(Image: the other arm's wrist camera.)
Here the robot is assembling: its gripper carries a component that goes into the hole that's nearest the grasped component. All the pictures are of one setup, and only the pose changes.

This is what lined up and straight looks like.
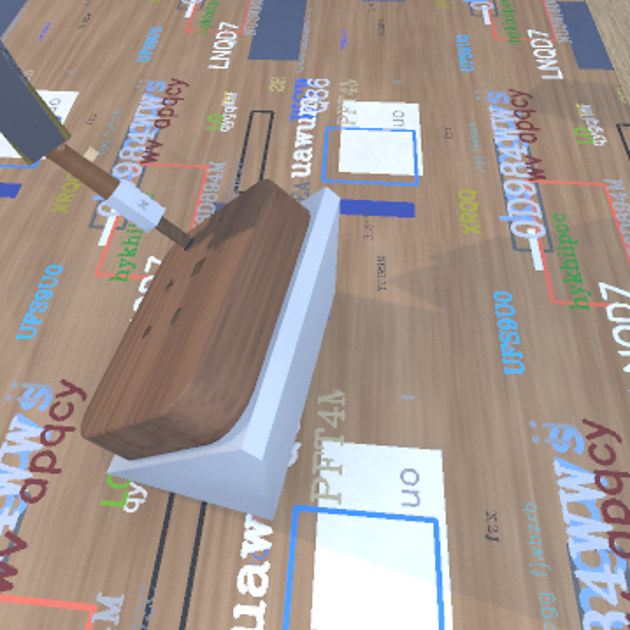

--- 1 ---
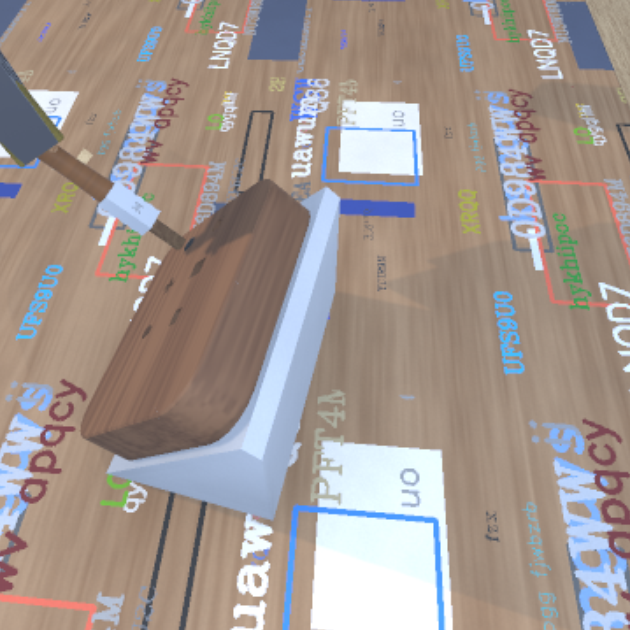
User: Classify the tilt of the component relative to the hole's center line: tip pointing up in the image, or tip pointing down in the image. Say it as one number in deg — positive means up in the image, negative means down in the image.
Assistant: 0
